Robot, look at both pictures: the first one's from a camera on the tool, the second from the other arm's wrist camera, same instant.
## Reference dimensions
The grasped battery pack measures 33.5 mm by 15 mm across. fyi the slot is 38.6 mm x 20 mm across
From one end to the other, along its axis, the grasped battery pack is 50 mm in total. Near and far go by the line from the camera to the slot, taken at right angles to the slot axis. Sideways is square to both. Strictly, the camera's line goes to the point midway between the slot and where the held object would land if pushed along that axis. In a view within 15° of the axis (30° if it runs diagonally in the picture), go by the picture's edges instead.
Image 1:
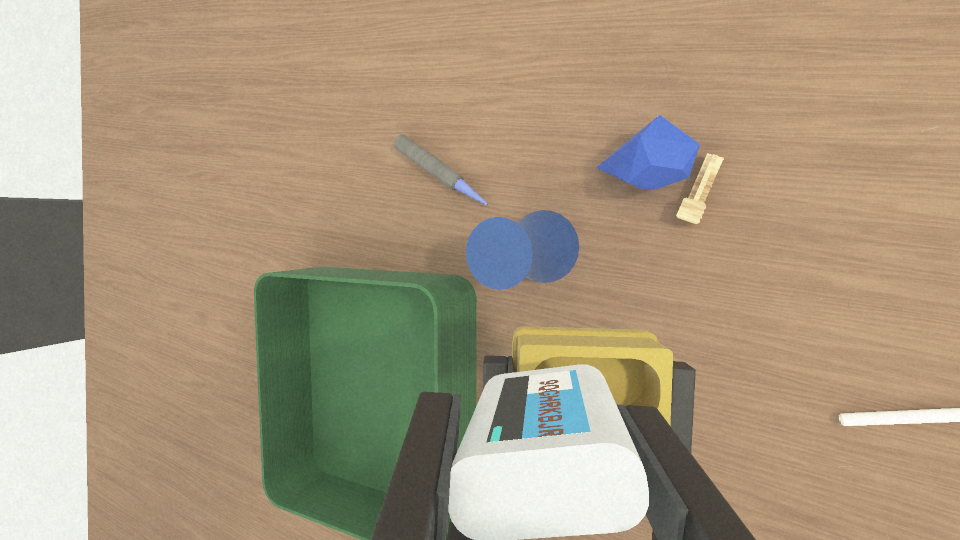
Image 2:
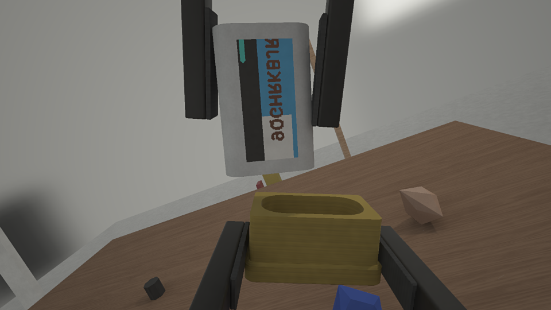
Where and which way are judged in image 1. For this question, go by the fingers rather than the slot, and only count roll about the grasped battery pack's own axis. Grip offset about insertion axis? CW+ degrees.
-13°

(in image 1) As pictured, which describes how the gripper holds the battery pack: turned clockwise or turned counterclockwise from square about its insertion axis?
It's held turned counterclockwise from square.

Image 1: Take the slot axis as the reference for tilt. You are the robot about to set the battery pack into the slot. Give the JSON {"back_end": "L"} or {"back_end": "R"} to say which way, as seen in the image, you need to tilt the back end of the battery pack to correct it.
{"back_end": "R"}

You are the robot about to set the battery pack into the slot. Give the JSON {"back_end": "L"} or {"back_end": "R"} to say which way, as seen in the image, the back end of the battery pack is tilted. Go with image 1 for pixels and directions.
{"back_end": "L"}

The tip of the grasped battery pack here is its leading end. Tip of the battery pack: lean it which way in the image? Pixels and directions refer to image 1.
Left

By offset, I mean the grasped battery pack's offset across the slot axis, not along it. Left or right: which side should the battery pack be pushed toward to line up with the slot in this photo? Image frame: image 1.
right

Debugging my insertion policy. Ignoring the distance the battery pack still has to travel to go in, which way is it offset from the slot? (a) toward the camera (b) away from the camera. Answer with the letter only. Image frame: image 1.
a

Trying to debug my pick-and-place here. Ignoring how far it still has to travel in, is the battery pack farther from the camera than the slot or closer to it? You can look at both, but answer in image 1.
Closer

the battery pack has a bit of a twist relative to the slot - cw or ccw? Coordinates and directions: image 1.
ccw

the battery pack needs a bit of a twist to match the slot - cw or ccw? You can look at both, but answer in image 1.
cw
